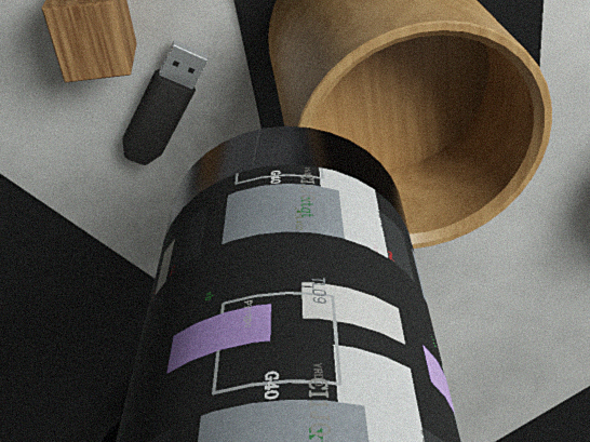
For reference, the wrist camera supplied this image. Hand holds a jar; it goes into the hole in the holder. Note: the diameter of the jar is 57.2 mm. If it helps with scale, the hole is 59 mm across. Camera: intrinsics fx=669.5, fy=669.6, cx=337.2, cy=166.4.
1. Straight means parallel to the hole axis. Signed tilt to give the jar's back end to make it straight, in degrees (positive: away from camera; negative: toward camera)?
+3°
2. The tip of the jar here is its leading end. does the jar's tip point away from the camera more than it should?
yes
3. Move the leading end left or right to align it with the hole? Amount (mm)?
Right, 39 mm
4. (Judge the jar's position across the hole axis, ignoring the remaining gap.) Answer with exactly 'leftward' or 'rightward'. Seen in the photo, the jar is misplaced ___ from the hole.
leftward
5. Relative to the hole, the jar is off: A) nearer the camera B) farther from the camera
B
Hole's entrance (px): [425, 148]
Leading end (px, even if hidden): [288, 221]
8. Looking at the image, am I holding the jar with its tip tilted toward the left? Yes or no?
No
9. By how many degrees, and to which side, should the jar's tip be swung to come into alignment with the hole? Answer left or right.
5 degrees, left
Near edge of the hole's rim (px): [400, 46]
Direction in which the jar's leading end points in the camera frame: [-0.07, -0.54, 0.84]
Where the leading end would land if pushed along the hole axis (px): [286, 208]
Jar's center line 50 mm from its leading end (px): [290, 384]
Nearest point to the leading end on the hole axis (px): [431, 159]
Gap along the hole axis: 6 mm
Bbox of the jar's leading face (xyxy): [181, 129, 393, 299]
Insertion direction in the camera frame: [-0.17, -0.55, 0.82]
